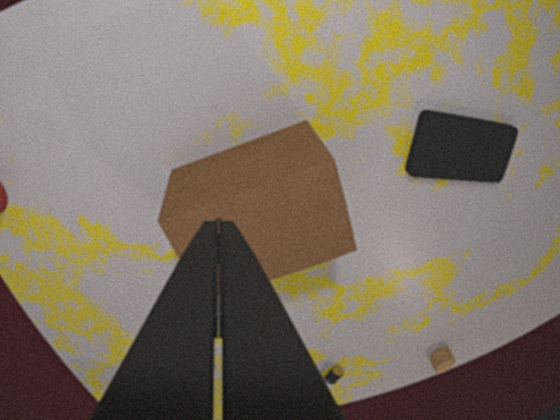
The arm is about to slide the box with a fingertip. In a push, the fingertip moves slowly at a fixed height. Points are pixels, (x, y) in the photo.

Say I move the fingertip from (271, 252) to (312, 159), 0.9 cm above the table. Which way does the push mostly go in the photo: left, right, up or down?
up

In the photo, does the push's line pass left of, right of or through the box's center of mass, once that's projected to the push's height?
Right of it

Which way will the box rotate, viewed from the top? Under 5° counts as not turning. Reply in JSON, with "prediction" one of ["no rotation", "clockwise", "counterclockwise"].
{"prediction": "counterclockwise"}
